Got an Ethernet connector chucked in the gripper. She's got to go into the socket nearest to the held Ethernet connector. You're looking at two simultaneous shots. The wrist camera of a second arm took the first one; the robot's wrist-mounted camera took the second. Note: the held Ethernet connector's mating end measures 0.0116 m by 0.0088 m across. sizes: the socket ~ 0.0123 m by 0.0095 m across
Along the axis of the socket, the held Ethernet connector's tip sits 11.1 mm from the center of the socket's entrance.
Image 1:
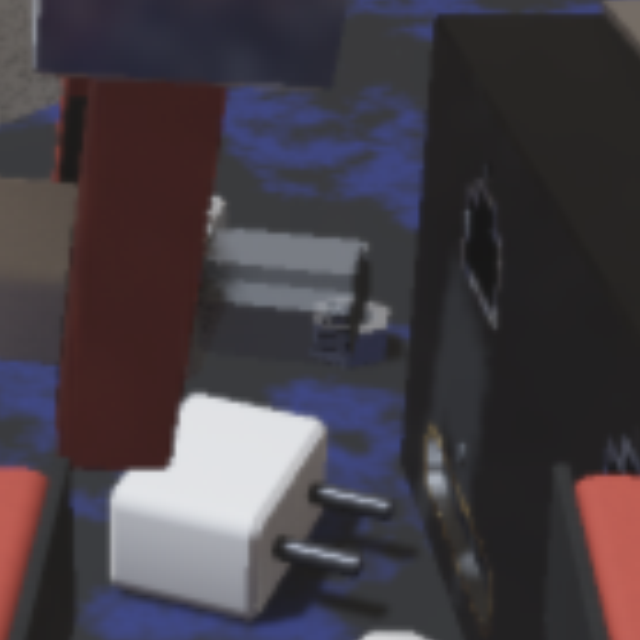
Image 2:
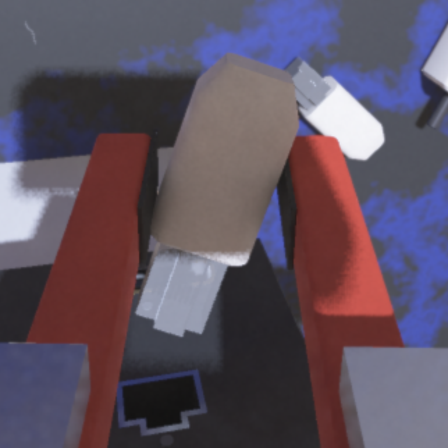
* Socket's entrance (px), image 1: (481, 254)
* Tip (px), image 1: (359, 303)
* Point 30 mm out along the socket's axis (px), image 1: (170, 261)
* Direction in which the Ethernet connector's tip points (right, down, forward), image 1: [0.98, 0.09, -0.18]
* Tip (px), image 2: (169, 313)
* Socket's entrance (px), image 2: (160, 397)
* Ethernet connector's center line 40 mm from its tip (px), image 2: (247, 100)
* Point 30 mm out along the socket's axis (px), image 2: (154, 241)
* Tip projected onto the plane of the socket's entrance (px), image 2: (170, 365)
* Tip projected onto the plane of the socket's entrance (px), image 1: (470, 300)
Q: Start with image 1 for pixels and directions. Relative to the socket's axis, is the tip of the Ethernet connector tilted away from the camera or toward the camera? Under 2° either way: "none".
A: Toward
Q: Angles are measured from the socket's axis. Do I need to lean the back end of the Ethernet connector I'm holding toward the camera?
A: Yes.
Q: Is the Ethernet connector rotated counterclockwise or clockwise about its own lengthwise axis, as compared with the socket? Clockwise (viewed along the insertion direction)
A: Clockwise
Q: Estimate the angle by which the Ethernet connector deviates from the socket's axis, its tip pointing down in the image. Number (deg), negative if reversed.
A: 7
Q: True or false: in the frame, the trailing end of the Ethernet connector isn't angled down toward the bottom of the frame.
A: True
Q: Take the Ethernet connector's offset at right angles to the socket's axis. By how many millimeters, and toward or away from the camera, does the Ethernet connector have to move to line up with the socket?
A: 5.3 mm toward the camera.
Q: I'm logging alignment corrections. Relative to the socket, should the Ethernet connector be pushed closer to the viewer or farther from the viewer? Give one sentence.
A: It should be pushed closer to the viewer.
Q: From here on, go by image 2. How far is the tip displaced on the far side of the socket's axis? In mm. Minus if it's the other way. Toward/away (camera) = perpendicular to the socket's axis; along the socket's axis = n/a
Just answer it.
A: 6.7
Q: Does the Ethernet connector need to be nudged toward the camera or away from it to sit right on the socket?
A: Toward it
